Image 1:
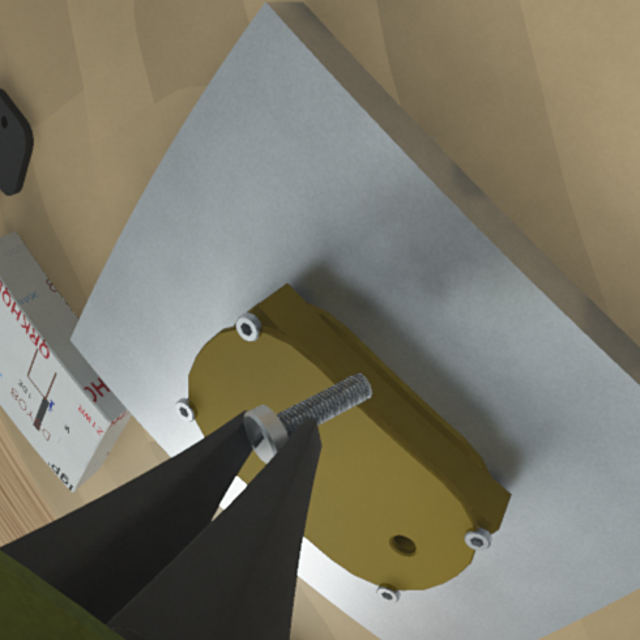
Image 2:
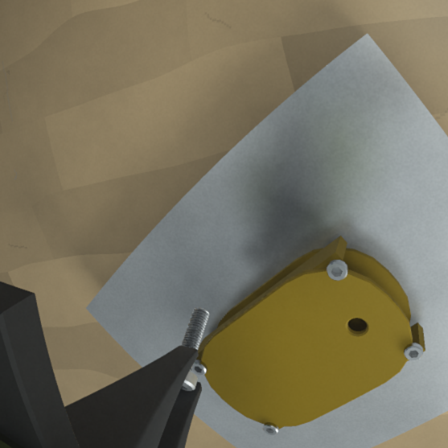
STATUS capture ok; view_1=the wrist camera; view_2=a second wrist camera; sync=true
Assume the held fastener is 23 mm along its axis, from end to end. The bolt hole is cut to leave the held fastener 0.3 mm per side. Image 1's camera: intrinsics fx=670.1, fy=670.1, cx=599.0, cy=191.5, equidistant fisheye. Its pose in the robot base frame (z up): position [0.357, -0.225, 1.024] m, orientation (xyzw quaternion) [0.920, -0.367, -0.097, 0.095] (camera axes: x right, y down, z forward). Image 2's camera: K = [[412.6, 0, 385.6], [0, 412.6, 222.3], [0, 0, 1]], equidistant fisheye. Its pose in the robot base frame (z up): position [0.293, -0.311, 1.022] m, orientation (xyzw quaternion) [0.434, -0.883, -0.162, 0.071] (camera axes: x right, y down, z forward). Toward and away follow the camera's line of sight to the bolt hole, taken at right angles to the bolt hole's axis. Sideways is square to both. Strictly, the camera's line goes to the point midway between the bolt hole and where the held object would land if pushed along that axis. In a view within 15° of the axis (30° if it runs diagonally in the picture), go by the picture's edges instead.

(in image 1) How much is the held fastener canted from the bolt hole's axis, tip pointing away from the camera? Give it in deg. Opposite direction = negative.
-14
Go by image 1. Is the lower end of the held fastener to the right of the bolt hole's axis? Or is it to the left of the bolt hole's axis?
left
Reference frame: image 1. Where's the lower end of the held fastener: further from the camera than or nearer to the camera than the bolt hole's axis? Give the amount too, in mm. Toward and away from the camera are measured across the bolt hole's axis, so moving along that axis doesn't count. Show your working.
Image 1: tip at (363, 385), bolt hole at (403, 545)
Image 2: tip at (201, 311), bolt hole at (357, 327)
Let g be the gap along the axis, d the offset away from image 1's camera, and s the offset to the right in image 1
s ≈ -22.9 mm
In image 1 it looks -21.7 mm out along the axis: 0.77 g + 0.64 d + 0.06 s = -21.7
In image 2 it looks -44.3 mm across the axis (right is positive): 0.86 d + 0.51 s = -44.3
Solving: g = 5.1 mm, d = -37.9 mm
Answer: 37.9 mm nearer
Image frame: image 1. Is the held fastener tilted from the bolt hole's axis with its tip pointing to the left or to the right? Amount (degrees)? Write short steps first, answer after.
Tip at (363, 385)
20 mm back along its center line: (271, 433)
If it were straight, that would be at (311, 448)
The difference has a component of 45.6 px to the left
At about 6.38 px/mm, that's 45.6 / 6.38 = 7.1 mm
Its tail end leans asin(7.1 / 20) = 21° that way, so its tip points to the right
Answer: 21° right
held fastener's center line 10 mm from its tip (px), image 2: (191, 342)
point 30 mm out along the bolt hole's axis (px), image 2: (347, 402)
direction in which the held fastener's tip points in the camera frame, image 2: [0.06, -0.71, 0.70]
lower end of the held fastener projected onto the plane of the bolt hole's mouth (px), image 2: (208, 302)
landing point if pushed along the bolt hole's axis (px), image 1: (374, 371)
